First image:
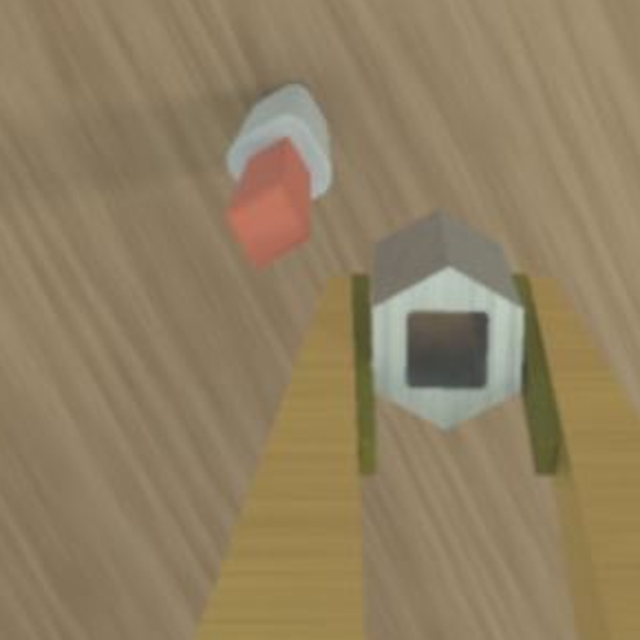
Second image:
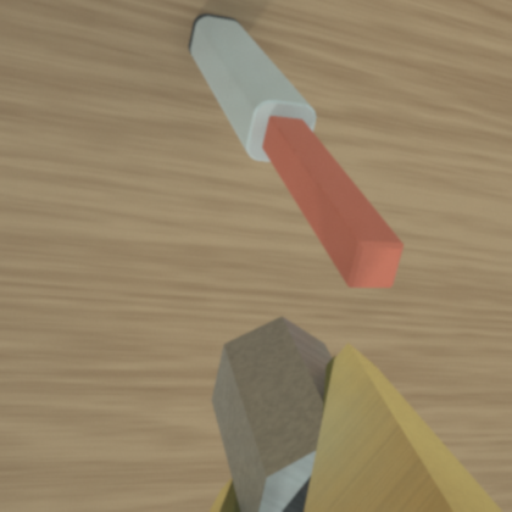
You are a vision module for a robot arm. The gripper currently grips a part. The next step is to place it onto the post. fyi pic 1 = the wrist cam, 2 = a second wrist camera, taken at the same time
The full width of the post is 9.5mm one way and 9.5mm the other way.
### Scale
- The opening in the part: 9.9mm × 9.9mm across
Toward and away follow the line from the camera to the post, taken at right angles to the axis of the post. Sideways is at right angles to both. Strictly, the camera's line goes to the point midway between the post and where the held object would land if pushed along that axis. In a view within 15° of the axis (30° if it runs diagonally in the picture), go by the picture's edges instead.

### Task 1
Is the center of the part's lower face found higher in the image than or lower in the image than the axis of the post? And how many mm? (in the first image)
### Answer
Lower, 6.7 mm
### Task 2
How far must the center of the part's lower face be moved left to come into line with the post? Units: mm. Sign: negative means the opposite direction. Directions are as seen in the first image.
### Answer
24.3
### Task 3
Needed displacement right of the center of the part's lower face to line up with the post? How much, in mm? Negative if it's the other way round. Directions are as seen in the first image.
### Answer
-24.3
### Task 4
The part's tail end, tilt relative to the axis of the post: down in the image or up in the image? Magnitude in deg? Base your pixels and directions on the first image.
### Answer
Down, 3°
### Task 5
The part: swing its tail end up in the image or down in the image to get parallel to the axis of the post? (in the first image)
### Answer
Up
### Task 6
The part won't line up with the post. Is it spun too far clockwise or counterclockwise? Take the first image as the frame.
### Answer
It's spun 30° too far clockwise.
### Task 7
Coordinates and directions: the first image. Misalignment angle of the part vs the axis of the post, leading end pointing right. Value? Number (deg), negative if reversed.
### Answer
2
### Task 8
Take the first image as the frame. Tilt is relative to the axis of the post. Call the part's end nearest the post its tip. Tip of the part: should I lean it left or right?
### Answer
Left.
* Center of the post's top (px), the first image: (266, 227)
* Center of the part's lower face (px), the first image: (436, 278)
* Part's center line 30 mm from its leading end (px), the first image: (445, 342)
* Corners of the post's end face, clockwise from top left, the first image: (229, 217), (276, 189), (304, 236), (257, 264)
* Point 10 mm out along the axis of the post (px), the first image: (264, 239)
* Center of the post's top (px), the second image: (377, 267)
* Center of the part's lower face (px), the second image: (269, 370)
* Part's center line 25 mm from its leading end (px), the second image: (307, 465)
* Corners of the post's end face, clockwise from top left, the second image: (363, 247), (401, 248), (391, 286), (352, 286)
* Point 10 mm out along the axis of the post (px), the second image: (397, 295)
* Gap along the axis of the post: 4.8 mm
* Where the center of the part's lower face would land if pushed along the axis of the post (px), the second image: (262, 353)
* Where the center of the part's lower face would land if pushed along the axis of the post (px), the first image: (433, 272)
